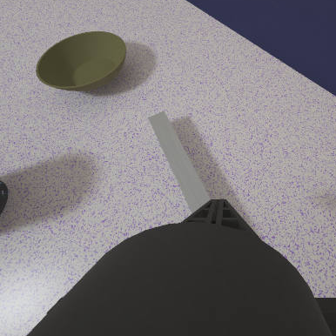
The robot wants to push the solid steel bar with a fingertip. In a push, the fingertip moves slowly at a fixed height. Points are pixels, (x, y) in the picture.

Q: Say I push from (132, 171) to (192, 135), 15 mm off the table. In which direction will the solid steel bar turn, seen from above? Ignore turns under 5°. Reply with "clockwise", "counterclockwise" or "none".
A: clockwise
